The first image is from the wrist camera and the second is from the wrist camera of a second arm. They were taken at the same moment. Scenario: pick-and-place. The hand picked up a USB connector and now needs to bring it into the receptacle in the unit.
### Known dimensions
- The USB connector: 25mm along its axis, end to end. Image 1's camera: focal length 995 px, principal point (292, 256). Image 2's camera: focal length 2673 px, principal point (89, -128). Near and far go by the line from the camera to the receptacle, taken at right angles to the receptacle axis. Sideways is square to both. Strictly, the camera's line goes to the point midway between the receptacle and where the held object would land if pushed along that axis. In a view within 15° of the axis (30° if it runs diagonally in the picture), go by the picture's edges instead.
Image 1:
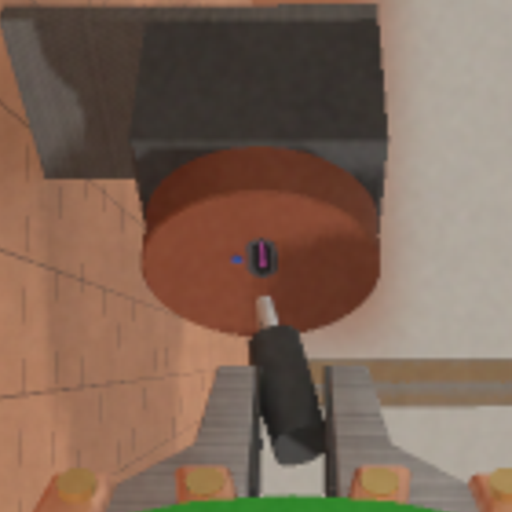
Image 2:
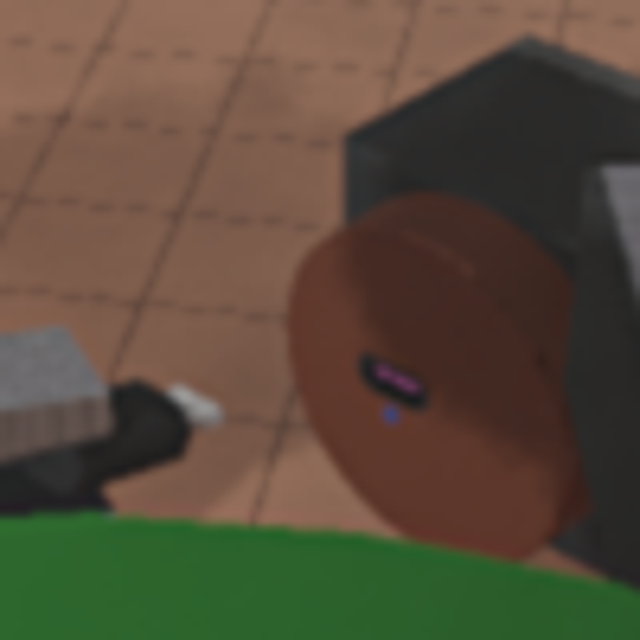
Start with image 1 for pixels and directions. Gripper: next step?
Tilt the USB connector's rear end 13° left, pivoting on its tip. Move the USB connector 1 mm left and 13 mm to the far side. Then push it straight in.

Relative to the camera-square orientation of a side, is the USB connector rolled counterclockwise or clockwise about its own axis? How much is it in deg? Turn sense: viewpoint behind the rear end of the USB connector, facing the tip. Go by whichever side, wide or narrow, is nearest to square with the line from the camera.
Hard to tell from this view: probably between 18° clockwise and 12° counterclockwise. A closer look or another angle would help.
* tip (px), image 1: (263, 310)
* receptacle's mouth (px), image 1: (261, 258)
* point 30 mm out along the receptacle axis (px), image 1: (258, 404)
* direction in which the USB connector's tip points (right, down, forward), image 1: [-0.23, -0.75, 0.61]
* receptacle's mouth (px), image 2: (392, 383)
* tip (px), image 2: (199, 406)
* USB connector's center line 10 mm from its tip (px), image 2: (139, 424)
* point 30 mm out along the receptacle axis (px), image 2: (219, 495)
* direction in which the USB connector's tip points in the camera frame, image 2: [0.73, -0.08, 0.68]
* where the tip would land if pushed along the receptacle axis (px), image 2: (314, 336)
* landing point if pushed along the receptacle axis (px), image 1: (265, 212)
